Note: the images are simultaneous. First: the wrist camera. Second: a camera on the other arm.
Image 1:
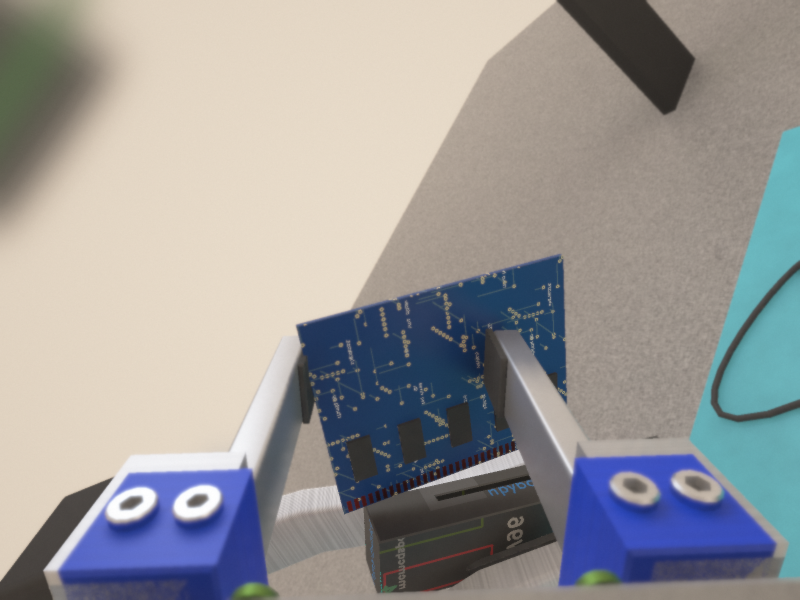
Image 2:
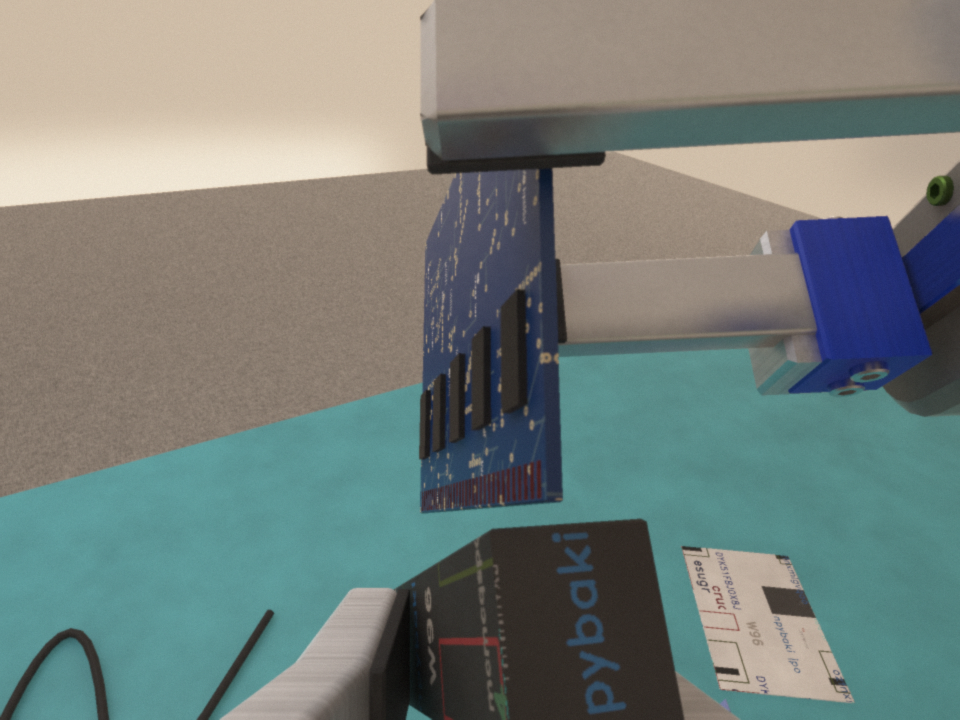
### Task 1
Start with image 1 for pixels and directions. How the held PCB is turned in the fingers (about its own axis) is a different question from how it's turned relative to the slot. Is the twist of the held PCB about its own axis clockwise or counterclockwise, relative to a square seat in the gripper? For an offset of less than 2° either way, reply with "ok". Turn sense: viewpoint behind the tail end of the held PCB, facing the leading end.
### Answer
Counterclockwise

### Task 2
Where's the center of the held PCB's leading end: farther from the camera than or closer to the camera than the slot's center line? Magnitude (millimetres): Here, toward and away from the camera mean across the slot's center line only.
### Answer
Closer, 13 mm

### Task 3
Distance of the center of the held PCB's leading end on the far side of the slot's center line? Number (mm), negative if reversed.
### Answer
-13

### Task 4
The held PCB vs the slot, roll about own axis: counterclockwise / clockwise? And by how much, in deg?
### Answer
Counterclockwise, 1°

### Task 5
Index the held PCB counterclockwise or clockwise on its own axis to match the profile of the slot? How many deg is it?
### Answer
Clockwise, 1°

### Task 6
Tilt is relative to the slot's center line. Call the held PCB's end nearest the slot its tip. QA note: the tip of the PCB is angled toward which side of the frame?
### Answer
Right

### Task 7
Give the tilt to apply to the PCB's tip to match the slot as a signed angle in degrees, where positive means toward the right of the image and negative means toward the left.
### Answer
-6°

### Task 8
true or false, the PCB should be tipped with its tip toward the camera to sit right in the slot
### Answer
true

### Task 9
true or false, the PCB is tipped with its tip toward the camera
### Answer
false

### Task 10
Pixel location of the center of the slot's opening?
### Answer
(545, 472)

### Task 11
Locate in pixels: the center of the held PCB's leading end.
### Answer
(461, 469)

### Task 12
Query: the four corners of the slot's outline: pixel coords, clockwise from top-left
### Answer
(438, 494), (635, 449), (640, 453), (441, 499)

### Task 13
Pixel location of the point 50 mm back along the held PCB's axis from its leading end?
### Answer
(441, 312)

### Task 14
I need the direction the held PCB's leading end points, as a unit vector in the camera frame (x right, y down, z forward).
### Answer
[0.15, 0.91, 0.38]

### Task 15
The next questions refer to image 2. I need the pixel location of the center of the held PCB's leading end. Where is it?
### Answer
(466, 509)

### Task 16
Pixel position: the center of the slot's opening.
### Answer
(444, 574)

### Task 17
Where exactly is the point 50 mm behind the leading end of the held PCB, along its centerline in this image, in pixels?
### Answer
(467, 193)

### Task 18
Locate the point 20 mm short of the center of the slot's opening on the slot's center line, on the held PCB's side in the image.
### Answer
(436, 464)

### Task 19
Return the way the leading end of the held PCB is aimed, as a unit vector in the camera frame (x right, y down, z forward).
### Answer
[0.00, 0.97, -0.24]

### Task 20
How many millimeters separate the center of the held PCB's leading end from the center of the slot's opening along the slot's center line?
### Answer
7 mm

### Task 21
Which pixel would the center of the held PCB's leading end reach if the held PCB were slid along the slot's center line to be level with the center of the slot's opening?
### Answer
(470, 557)

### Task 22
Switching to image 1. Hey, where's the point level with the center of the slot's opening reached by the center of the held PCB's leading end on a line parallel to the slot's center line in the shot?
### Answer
(461, 488)

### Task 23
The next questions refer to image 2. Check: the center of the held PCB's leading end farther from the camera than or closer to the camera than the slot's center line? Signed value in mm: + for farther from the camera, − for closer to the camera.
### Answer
-27

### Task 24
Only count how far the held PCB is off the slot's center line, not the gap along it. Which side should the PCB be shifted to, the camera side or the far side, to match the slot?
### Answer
The far side, 27 mm.
